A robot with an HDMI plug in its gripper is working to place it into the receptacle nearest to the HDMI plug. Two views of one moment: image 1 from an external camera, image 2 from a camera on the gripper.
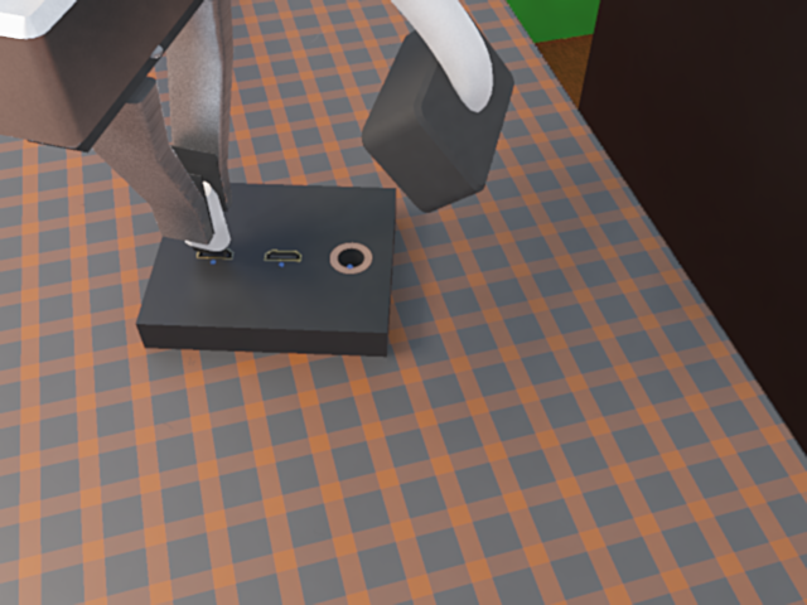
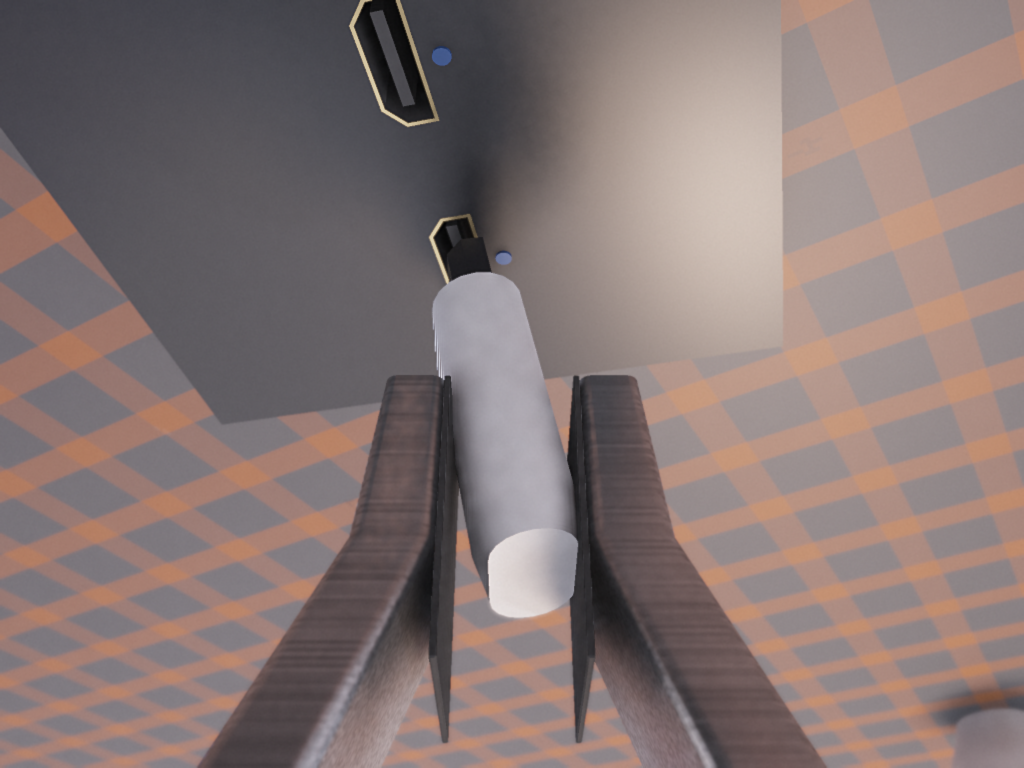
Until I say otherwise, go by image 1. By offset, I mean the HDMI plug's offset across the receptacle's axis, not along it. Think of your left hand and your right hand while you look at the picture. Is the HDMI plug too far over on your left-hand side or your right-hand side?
It's too far over on the left-hand side.
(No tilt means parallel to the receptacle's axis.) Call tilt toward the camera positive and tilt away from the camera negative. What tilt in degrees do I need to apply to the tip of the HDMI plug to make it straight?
+10°
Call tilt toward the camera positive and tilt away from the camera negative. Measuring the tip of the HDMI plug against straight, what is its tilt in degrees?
-10°
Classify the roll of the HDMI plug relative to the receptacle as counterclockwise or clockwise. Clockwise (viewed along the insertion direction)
clockwise
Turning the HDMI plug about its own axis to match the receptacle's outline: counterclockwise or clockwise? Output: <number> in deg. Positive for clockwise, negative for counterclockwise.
-12
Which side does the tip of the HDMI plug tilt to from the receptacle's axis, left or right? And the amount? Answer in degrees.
right, 3 degrees
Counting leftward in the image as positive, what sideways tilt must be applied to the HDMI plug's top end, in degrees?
-3°
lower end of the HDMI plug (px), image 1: [211, 250]
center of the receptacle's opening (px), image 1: [215, 253]
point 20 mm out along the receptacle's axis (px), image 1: [207, 219]
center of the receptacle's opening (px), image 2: [462, 263]
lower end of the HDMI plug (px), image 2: [466, 281]
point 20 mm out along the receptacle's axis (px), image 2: [457, 385]
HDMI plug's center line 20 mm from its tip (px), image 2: [492, 397]
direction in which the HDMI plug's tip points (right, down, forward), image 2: [-0.18, -0.73, 0.66]
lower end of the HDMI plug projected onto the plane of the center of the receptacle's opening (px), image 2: [466, 270]
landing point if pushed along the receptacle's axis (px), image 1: [212, 253]
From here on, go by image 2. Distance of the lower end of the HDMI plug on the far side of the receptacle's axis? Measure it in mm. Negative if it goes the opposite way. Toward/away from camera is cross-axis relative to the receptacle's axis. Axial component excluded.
1
